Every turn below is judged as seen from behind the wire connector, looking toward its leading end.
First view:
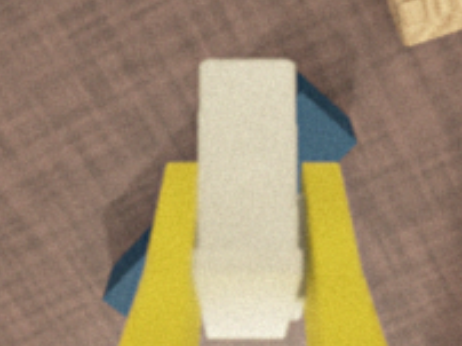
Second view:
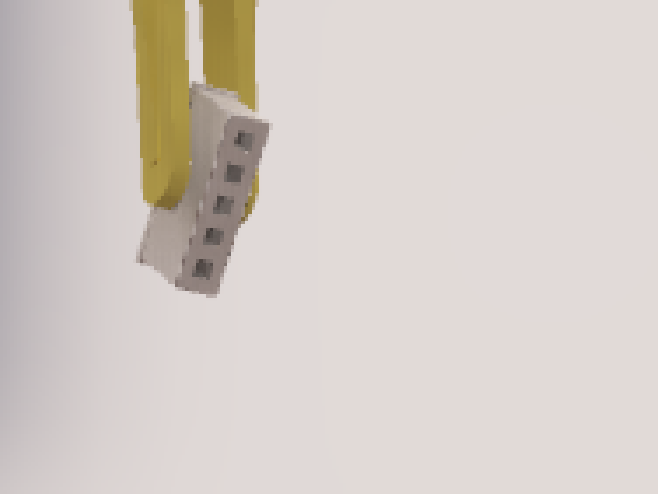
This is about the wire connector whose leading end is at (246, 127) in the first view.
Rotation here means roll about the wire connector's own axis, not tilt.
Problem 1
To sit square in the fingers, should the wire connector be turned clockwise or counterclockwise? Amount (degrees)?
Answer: 1° counterclockwise
